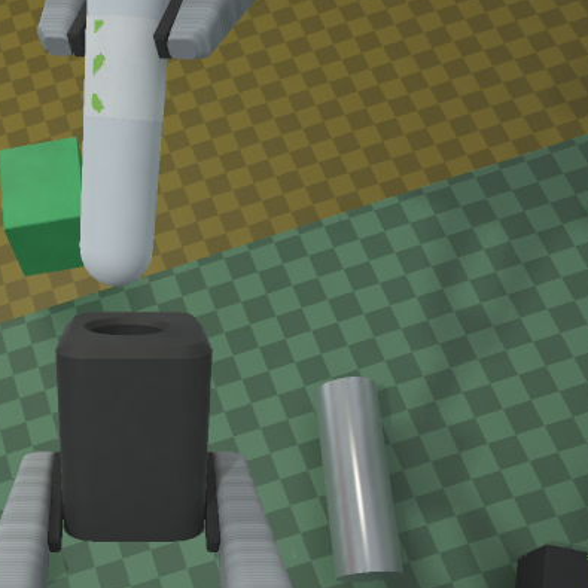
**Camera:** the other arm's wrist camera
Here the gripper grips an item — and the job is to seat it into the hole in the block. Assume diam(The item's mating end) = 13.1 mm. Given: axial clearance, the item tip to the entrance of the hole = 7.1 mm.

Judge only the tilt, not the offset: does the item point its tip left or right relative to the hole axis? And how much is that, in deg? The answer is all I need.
4 degrees left

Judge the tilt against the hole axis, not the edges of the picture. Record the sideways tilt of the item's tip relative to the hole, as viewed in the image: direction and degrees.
Left, 4°

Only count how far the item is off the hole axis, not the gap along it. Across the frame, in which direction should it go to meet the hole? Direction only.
right

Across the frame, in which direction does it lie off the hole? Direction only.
left

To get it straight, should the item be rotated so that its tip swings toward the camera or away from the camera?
Toward the camera
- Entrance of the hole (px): x=126, y=325
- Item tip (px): x=114, y=285
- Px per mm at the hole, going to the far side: 1.1
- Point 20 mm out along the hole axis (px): x=126, y=210
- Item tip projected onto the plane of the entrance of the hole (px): x=114, y=324
